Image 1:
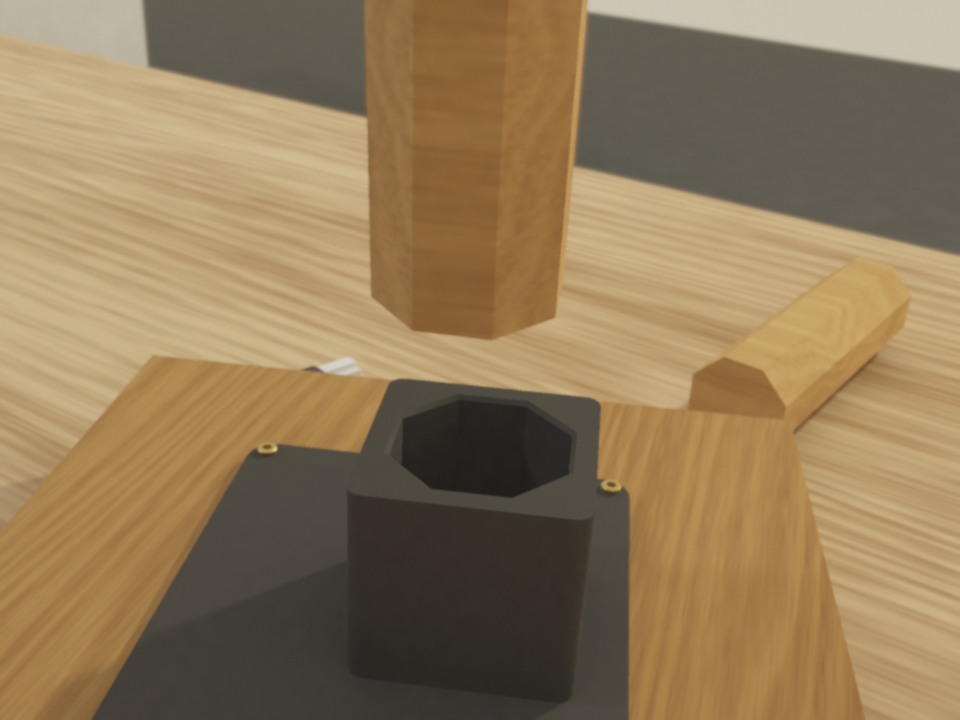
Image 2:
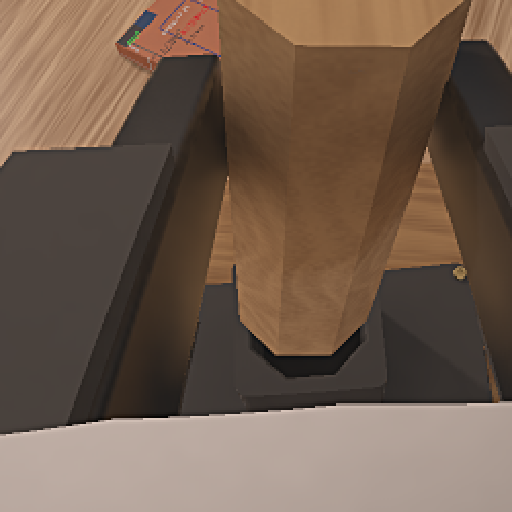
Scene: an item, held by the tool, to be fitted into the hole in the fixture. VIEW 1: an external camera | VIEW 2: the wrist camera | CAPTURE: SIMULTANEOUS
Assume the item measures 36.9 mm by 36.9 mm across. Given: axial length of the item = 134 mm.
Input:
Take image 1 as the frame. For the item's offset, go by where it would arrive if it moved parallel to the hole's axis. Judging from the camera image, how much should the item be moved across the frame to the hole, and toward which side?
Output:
4.7 mm toward the right
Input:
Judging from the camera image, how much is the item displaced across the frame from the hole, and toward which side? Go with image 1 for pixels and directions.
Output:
4.7 mm toward the left
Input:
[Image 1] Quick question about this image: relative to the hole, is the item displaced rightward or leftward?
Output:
It's displaced leftward.
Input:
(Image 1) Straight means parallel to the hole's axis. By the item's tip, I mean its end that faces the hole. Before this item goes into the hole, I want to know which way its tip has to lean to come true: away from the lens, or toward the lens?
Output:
Toward the lens
